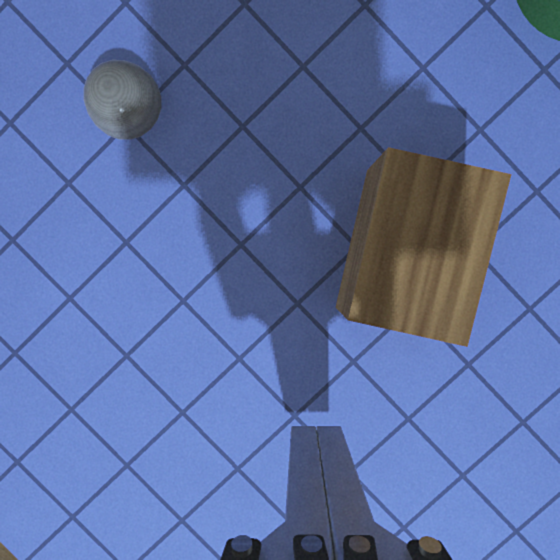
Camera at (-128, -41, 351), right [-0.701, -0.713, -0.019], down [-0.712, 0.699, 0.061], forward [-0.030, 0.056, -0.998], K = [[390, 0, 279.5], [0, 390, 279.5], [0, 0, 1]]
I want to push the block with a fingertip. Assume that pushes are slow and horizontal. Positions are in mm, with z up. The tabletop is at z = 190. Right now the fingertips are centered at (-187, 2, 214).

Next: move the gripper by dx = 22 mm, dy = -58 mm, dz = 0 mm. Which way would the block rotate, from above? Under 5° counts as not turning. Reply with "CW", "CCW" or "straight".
straight
